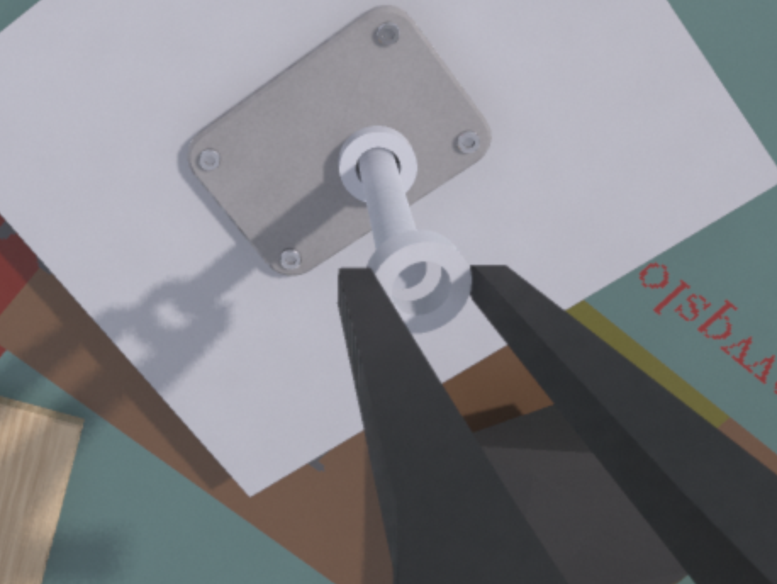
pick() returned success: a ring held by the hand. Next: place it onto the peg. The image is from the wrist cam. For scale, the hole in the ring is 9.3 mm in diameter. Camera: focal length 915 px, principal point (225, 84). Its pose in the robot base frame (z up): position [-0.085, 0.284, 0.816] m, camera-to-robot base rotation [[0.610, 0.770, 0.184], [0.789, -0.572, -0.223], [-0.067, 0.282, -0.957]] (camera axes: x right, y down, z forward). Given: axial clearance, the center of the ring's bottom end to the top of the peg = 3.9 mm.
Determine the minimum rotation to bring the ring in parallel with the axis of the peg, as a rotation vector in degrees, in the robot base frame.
[7, -8, 0]
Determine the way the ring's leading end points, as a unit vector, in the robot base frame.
[-0.14, -0.13, -0.98]
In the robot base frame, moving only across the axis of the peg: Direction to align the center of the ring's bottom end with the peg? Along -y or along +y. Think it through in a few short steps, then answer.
Move right ≈ -1.2 mm, along [0.37, 0.93, 0.00]
Move farther from the camera ≈ 0.7 mm, along [0.93, -0.37, 0.00]
y: -1.2 × 0.93 + 0.7 × -0.37 = -1.4 mm
Answer: -y
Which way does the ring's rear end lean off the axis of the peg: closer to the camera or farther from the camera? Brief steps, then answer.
If it were straight, the ring would be seen about 29° from end-on
It's seen about 35° from end-on
Its rear end leans 35 - 29 = 6° farther from the camera, so its leading end points closer to the camera
Answer: Farther
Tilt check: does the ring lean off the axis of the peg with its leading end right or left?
Left
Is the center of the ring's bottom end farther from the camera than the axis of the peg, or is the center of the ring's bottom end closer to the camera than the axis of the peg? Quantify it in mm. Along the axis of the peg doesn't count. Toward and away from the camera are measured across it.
Closer, 0.7 mm
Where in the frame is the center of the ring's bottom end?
(412, 274)
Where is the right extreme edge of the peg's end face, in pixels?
(426, 262)
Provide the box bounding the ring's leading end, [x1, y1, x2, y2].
[363, 228, 461, 318]
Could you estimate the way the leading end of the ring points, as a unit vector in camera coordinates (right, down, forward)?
[-0.12, -0.31, 0.94]
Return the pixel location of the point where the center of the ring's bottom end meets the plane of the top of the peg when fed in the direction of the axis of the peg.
(409, 262)
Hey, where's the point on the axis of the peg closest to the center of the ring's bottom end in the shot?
(406, 279)
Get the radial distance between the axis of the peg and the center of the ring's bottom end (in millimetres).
1.3 mm
